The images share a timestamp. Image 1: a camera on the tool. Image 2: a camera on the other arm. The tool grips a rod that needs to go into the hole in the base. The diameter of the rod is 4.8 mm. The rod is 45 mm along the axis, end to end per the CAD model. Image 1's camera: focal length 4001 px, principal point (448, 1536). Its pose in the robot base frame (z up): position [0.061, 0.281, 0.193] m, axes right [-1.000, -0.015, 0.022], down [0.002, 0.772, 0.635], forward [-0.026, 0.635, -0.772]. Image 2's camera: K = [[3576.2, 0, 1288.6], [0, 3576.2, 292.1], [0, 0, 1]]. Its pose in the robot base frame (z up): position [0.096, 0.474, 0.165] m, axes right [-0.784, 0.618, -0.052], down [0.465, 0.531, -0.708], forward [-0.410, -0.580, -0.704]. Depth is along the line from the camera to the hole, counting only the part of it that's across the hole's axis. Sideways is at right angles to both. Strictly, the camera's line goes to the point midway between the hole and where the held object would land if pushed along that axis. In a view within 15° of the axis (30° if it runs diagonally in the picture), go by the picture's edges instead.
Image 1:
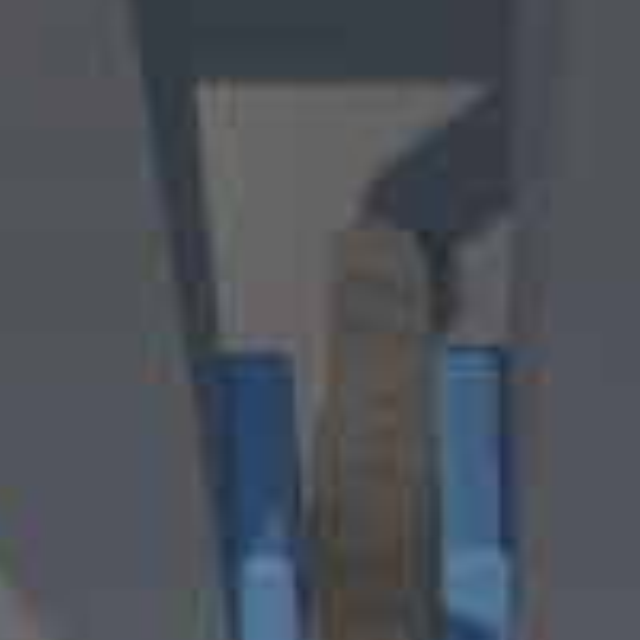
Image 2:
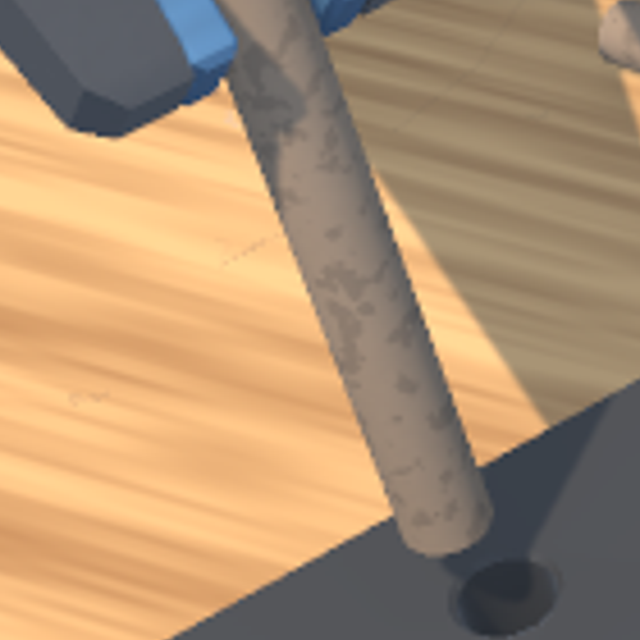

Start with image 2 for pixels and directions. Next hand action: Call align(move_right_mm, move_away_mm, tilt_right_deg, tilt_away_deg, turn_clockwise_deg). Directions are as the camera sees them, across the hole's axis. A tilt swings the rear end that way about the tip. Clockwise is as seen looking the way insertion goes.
align(1.7, -2.0, 2, -4, 0)

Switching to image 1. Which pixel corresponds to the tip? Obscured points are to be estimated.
(375, 275)

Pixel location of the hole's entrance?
(399, 290)

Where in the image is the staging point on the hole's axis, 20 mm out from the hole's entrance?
(405, 490)

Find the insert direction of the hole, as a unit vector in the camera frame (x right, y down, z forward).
[-0.02, -0.64, 0.77]

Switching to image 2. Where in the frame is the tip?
(447, 521)

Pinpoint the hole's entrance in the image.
(505, 593)

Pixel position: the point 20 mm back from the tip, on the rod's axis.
(338, 230)

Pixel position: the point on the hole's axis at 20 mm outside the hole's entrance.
(420, 323)

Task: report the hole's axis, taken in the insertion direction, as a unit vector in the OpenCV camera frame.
[0.05, 0.71, 0.70]

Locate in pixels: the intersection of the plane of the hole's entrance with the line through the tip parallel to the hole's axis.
(465, 576)

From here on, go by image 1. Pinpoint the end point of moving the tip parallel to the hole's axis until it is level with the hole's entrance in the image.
(374, 236)

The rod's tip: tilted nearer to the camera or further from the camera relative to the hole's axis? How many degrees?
Further, 4°

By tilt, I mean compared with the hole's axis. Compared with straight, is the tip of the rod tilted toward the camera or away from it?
The tip is tilted 4° away from the camera.
